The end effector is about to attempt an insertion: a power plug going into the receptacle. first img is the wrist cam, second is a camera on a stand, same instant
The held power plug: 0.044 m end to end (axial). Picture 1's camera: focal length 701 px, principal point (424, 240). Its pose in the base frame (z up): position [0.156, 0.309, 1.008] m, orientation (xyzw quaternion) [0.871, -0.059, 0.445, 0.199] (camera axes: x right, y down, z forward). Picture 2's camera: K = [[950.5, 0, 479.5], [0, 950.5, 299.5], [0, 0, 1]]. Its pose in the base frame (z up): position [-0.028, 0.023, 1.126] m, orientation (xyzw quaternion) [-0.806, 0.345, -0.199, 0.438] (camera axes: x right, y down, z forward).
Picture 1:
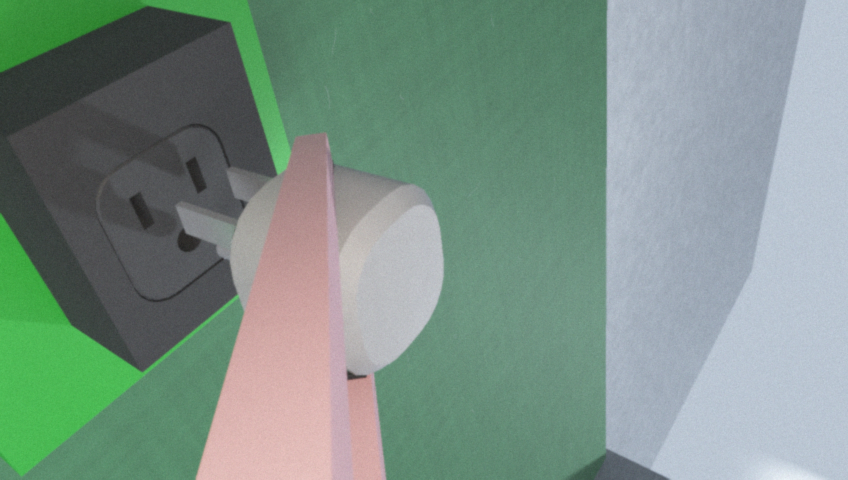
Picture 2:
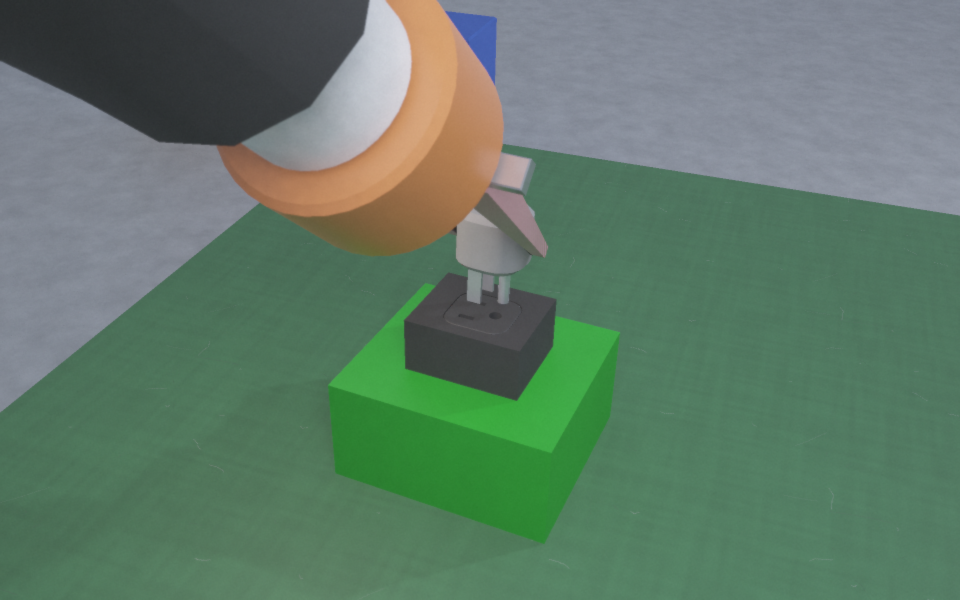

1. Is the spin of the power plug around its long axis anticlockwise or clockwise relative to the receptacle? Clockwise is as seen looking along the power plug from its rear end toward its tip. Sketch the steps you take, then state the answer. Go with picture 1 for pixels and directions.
Across its tip, its midline runs from (187, 241) to (241, 201)
Matched to the receptacle, that would run from (188, 242) to (241, 200)
So it's rolled about 2° clockwise
Answer: clockwise
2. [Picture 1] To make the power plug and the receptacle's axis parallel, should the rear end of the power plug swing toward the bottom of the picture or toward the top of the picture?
down
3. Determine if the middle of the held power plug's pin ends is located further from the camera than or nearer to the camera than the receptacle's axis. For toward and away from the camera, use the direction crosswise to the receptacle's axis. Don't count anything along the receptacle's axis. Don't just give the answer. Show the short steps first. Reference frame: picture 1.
Picture 1: tip at (215, 220), receptacle at (179, 214)
Picture 2: tip at (490, 299), receptacle at (483, 312)
Let g be the gap along the axis, d the offset away from picture 1's camera, and s the offset downward in picture 1
s ≈ -1.7 mm
In picture 1 it looks 6.4 mm out along the axis: 0.64 g + 0.77 d + 0.01 s = 6.4
In picture 2 it looks 3.3 mm across the axis (right is positive): 0.97 d + 0.23 s = 3.3
Solving: g = 5.4 mm, d = 3.8 mm
Answer: further
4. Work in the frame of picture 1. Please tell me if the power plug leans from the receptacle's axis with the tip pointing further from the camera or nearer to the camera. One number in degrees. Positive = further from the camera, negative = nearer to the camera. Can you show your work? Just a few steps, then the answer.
Tip at (215, 220)
30 mm back along its center line: (337, 262)
If it were straight, that would be at (329, 270)
The difference has a component of 4.7 px further from the camera
At about 3.6 px/mm, that's 4.7 / 3.6 = 1.3 mm
Its rear end leans asin(1.3 / 30) = 2° that way, so its tip points nearer to the camera
Answer: -2
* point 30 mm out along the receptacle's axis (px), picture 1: (289, 263)
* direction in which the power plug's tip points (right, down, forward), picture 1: [-0.84, -0.25, 0.48]
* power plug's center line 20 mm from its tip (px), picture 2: (493, 258)
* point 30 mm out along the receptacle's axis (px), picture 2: (484, 252)
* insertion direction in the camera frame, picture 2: [-0.02, 0.84, 0.54]
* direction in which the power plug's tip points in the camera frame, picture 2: [-0.05, 0.88, 0.48]
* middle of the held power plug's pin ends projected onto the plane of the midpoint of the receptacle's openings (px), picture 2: (490, 309)
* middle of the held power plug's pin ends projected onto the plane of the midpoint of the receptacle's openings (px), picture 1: (197, 213)
